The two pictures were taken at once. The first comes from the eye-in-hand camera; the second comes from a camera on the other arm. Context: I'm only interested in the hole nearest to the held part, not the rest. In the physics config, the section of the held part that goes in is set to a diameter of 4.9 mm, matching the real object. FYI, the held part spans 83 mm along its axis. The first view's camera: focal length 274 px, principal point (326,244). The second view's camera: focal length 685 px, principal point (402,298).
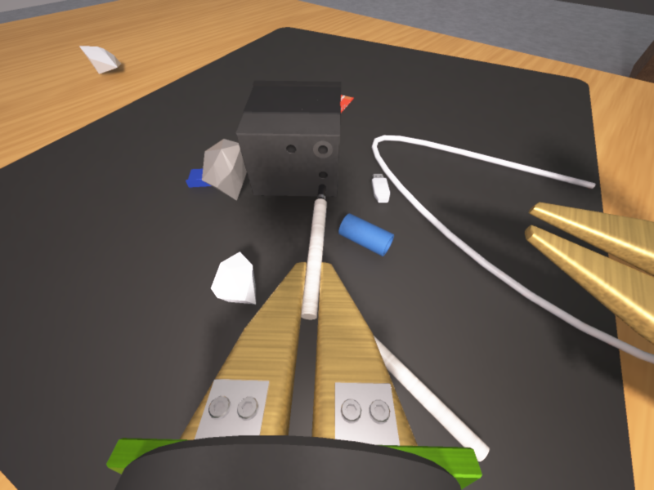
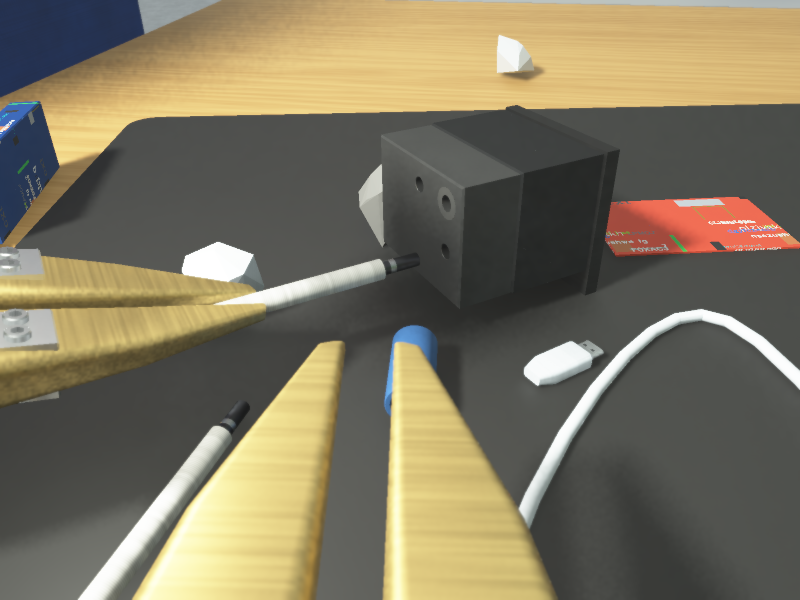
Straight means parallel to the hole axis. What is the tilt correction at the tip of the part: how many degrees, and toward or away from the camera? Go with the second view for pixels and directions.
2.8° away from the camera

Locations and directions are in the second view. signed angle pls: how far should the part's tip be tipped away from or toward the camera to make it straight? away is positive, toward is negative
+2.8°

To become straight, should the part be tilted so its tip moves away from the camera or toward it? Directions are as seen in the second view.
It should be tilted so its tip moves away from the camera.
